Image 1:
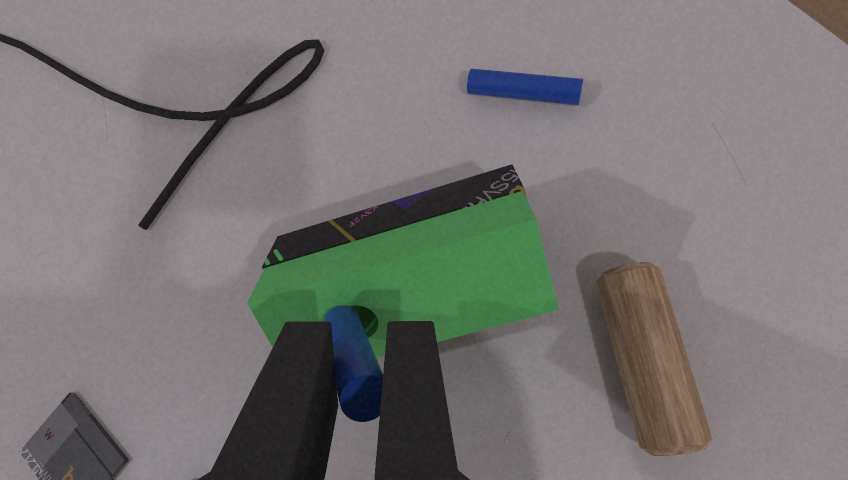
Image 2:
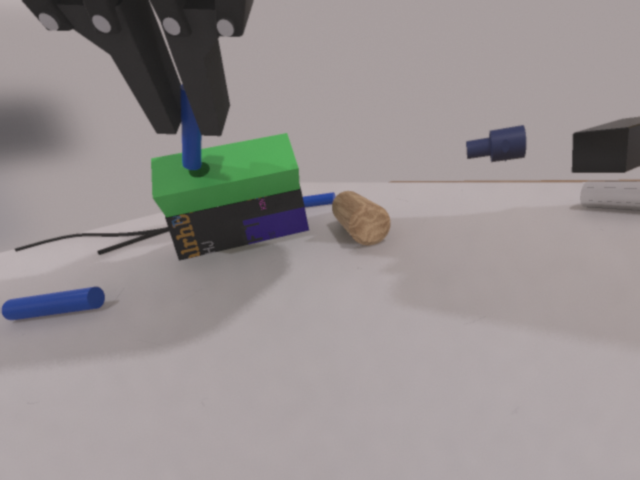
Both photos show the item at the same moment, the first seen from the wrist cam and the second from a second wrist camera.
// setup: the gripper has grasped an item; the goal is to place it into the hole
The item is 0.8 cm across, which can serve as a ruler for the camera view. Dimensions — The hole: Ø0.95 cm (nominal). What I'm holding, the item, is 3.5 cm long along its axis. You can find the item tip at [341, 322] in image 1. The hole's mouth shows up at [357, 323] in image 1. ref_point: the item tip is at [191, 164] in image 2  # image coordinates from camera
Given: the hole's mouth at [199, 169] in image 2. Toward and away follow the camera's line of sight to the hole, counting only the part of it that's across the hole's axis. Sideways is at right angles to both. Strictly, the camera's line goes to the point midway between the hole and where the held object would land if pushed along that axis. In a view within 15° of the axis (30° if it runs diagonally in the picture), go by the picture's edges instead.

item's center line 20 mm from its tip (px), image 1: [353, 359]
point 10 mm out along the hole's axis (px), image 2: [192, 153]
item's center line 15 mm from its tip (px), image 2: [191, 135]
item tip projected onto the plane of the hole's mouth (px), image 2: [192, 167]
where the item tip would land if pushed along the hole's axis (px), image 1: [342, 318]

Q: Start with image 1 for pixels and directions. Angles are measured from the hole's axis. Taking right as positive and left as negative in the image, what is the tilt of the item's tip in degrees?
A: -10°

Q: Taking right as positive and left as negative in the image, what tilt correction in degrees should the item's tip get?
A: 10°

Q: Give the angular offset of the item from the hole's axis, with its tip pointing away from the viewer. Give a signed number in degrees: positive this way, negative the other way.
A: 18

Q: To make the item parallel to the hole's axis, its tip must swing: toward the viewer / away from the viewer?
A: toward

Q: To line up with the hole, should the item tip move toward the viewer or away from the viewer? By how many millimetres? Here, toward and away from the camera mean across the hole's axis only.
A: away, 1 mm

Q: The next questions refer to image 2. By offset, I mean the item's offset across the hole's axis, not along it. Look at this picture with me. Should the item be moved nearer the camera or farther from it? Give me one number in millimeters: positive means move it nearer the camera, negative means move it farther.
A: +3 mm
